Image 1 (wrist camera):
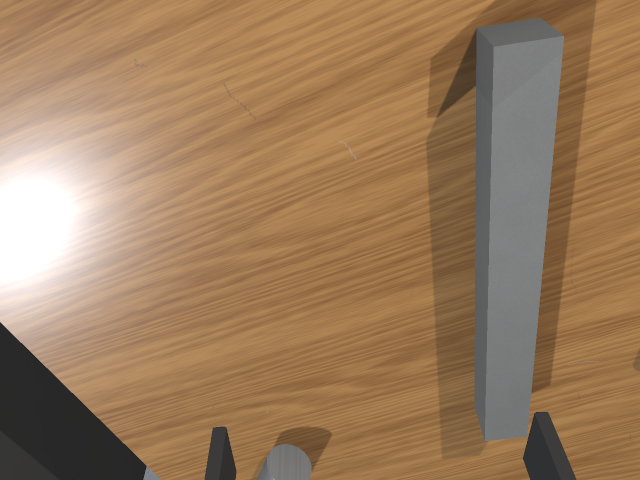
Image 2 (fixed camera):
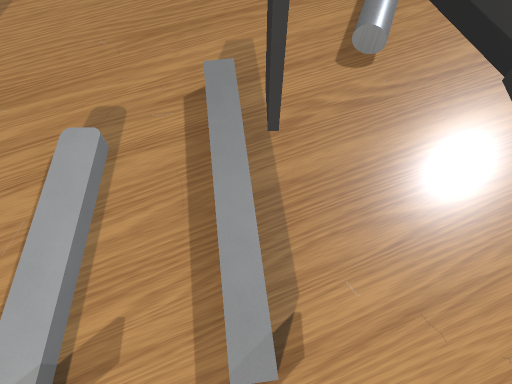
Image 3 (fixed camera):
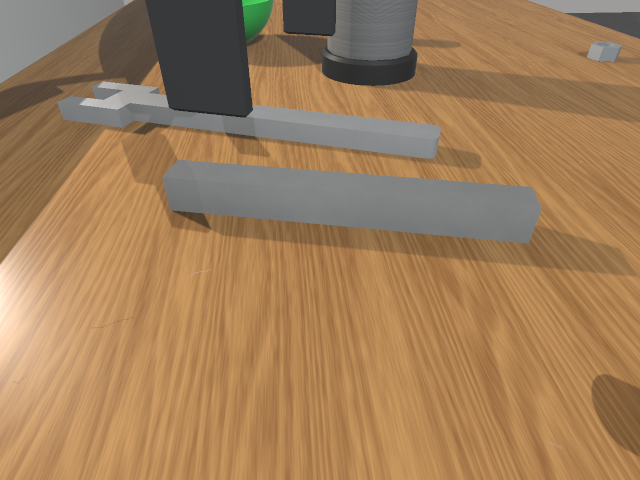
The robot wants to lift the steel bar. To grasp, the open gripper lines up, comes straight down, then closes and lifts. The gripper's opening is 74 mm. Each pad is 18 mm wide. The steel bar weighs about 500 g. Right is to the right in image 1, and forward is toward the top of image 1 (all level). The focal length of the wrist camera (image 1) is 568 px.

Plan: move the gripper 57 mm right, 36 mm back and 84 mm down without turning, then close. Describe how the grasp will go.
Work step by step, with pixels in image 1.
Open fingertips: [401, 319] and [582, 310]
Their height above the table: 3 mm
Way in: clear.
The fingers overlap it by 17 mm from their tips.
Width at the pads: 19 mm
Once gripped, the pads press on it head-on.
Weight: about 500 g
Center of mass: [506, 272], 28 mm horizontally from the middle of where it's gripped
The pads can hold that.
Answer: It's held firmly, and lifts cleanly.

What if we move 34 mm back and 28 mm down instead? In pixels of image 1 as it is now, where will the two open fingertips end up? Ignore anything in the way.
[250, 434] and [478, 423]

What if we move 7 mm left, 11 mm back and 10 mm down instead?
[214, 441] and [482, 429]
